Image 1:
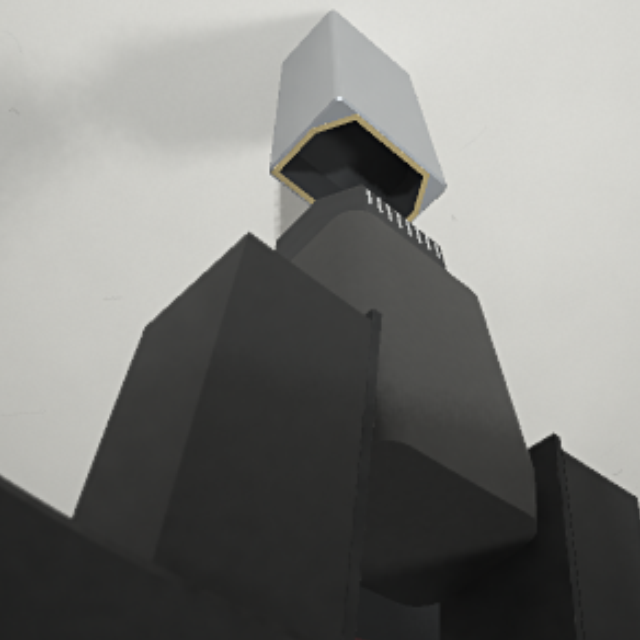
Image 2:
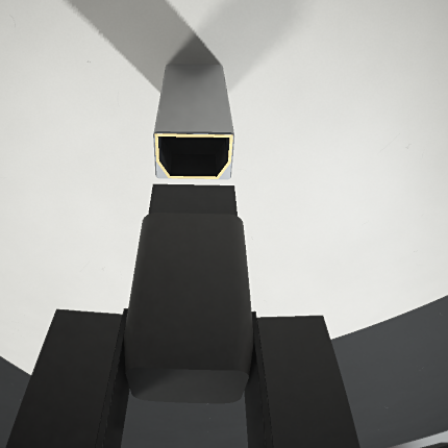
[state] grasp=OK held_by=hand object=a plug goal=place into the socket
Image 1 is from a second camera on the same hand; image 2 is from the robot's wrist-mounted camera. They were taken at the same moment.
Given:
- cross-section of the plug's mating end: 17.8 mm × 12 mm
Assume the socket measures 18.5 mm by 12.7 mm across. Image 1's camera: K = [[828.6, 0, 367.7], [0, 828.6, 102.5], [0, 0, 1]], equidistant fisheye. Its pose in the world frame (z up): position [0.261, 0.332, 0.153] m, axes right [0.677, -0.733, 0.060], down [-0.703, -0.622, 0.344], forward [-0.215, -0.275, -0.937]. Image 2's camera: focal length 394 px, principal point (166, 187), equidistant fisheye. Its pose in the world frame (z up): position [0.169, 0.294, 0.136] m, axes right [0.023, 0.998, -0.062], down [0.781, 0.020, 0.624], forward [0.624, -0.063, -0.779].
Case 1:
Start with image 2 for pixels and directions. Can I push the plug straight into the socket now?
Yes. It's lined up and straight, so guide it straight in.
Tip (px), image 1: (366, 249)
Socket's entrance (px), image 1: (359, 180)
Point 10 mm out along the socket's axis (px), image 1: (362, 213)
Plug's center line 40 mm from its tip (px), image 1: (400, 502)
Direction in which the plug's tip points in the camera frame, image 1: [-0.07, -0.35, 0.94]
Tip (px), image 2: (193, 204)
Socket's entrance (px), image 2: (193, 157)
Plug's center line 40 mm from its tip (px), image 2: (187, 369)
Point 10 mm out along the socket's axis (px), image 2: (193, 180)
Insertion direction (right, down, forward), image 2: [0.06, -0.62, 0.78]
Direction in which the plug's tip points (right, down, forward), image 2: [0.07, -0.63, 0.78]
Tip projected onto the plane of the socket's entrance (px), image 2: (193, 157)
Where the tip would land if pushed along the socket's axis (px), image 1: (358, 179)
